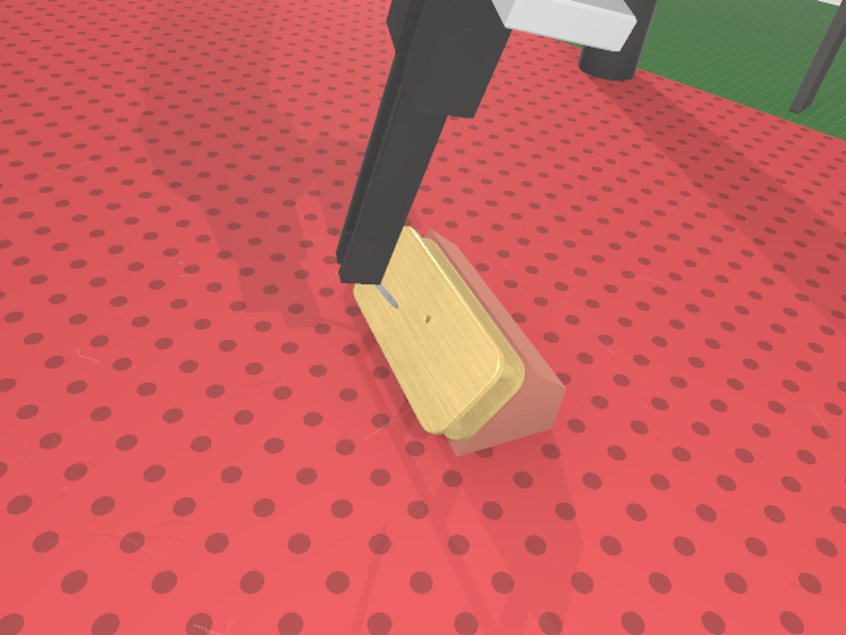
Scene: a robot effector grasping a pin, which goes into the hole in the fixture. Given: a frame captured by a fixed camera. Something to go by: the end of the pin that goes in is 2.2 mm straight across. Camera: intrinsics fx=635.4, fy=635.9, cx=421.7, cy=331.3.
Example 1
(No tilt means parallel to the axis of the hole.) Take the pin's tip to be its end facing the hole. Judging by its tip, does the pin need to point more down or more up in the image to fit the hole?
up

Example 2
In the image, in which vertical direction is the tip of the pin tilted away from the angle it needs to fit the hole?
Down

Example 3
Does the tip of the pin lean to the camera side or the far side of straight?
It leans to the far side, by 13.3°.

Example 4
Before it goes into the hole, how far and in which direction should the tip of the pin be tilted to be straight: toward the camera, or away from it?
13.3° toward the camera

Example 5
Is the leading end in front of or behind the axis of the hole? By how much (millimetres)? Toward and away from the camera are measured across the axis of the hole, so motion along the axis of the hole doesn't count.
Behind, 6 mm

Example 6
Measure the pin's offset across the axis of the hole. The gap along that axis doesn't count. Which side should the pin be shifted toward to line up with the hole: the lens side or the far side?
the lens side
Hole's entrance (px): [427, 318]
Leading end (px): [398, 308]
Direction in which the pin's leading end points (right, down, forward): [0.38, 0.46, 0.81]
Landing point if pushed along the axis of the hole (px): [415, 316]
